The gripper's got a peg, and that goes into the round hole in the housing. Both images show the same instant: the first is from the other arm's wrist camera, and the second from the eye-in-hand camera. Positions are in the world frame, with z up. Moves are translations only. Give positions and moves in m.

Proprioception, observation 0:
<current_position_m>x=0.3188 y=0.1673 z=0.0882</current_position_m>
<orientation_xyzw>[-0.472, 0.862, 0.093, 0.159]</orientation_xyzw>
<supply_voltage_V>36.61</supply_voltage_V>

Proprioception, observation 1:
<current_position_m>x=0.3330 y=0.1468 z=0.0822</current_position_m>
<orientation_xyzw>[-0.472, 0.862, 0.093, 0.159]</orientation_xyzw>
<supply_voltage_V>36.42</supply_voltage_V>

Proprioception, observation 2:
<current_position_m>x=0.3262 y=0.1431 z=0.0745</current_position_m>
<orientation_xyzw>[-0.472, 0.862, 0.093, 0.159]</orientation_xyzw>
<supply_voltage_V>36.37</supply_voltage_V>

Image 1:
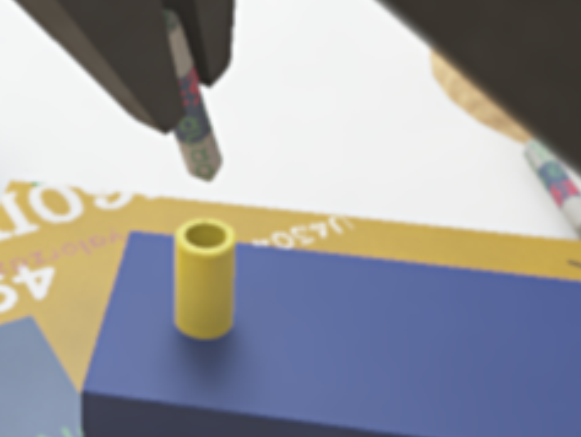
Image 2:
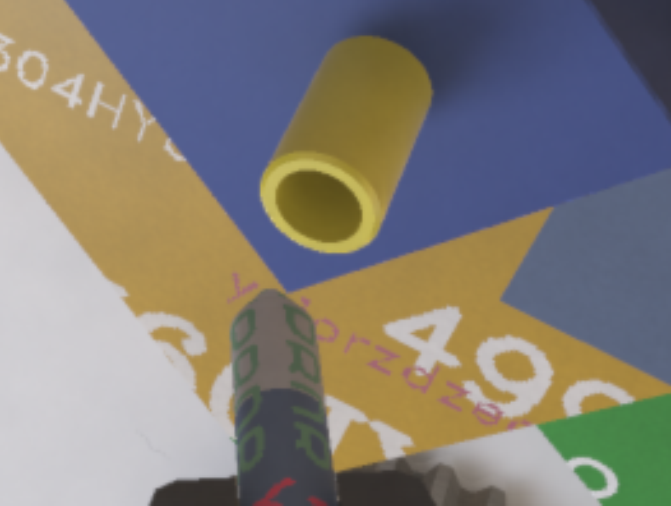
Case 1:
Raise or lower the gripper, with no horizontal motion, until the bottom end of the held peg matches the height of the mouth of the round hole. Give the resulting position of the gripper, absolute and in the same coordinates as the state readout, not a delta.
x=0.3262 y=0.1431 z=0.0645
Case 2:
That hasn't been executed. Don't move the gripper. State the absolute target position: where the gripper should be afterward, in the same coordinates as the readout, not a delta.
x=0.3262 y=0.1431 z=0.0745
